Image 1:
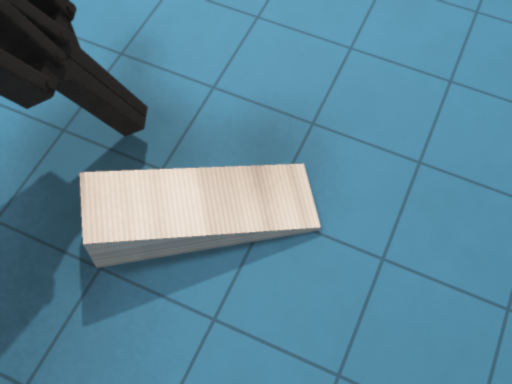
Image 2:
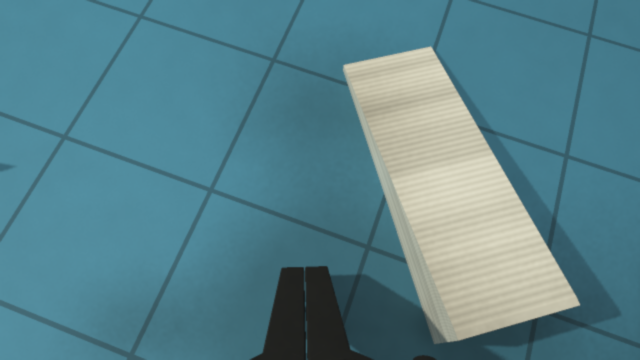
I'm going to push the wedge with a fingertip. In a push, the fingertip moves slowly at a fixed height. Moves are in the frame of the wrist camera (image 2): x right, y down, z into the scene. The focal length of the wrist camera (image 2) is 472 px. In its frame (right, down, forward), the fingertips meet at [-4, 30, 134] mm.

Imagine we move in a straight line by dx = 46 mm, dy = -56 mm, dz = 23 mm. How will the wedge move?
It slides, and turns clockwise by about 35° (seen from above).

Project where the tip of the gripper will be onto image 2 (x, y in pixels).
[446, 103]

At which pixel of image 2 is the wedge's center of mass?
[451, 208]
